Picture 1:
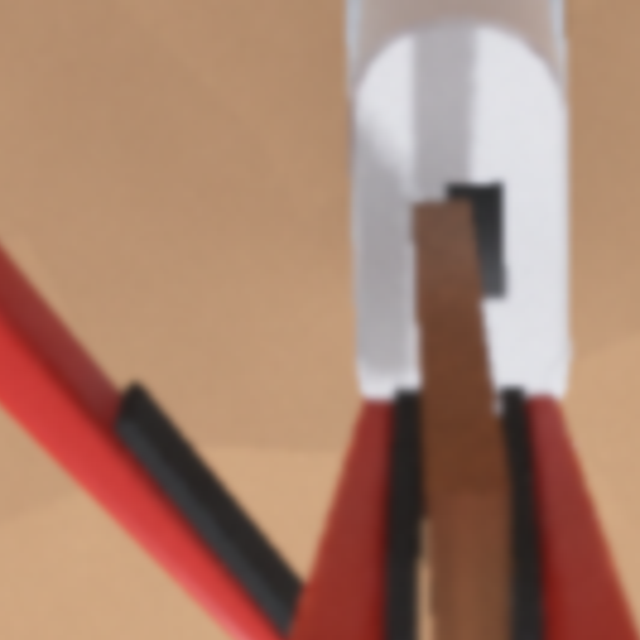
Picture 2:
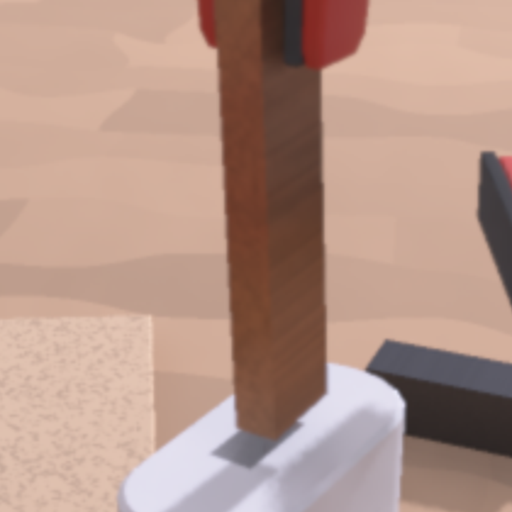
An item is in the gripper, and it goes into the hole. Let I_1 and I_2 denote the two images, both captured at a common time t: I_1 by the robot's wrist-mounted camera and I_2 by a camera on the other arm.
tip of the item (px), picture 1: [441, 260]
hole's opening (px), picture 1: [475, 242]
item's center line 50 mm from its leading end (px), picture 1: [461, 477]
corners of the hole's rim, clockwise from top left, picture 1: [443, 182], [505, 181], [506, 300], [446, 301]
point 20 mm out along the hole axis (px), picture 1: [479, 326]
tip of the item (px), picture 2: [282, 410]
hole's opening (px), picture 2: [257, 438]
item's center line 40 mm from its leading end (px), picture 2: [268, 19]
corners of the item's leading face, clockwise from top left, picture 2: [235, 428], [289, 382], [327, 393], [275, 441]
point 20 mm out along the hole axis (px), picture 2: [260, 256]
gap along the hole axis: 4.0 mm
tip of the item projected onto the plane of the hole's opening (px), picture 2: [281, 446]
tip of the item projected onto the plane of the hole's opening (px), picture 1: [441, 244]
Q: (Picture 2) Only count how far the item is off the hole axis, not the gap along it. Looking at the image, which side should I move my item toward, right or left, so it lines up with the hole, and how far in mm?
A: Left, 2.4 mm
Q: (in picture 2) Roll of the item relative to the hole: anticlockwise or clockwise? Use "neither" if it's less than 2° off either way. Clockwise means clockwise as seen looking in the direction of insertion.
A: neither
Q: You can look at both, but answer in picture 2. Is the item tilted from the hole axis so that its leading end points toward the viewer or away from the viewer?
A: away
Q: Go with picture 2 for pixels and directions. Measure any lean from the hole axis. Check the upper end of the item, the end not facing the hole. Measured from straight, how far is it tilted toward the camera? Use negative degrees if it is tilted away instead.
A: 2°
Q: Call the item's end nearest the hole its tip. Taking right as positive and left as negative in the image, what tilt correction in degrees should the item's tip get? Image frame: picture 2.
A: -3°
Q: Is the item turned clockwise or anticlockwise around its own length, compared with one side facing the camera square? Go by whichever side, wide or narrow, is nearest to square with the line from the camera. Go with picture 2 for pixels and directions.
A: clockwise
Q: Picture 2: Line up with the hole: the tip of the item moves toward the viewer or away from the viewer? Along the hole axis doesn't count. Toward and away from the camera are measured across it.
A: away
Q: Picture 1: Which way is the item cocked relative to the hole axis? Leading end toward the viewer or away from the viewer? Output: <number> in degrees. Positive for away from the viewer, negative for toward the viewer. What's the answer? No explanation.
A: +3
